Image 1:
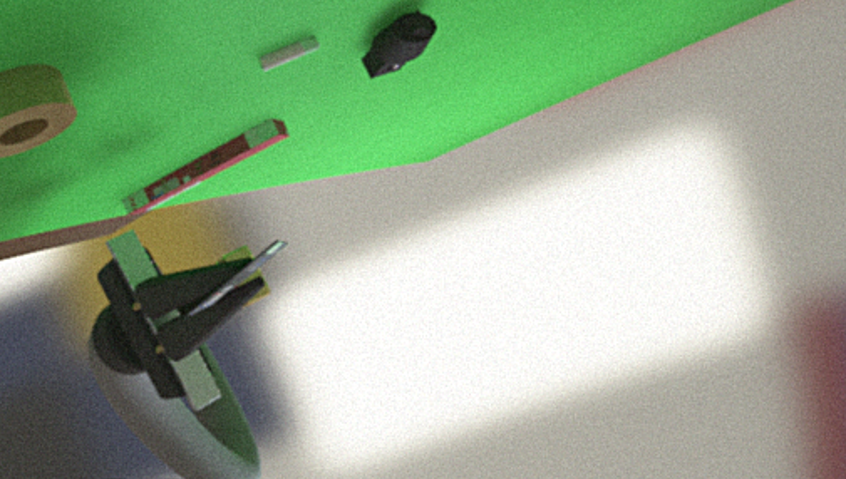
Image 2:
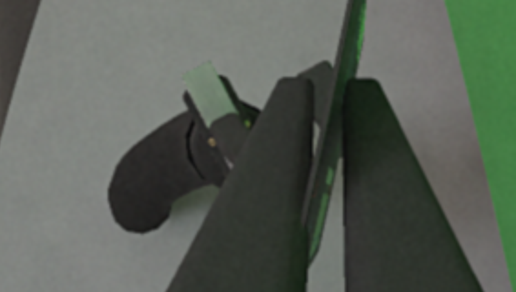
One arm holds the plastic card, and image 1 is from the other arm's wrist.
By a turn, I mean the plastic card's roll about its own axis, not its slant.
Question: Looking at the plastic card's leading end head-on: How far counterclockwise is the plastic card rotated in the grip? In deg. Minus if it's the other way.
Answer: 11
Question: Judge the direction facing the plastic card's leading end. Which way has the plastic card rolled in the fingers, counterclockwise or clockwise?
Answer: counterclockwise
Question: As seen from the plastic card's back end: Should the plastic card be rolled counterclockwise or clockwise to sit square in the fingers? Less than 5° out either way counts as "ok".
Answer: counterclockwise
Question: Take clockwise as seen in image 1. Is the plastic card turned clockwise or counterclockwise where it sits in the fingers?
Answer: counterclockwise
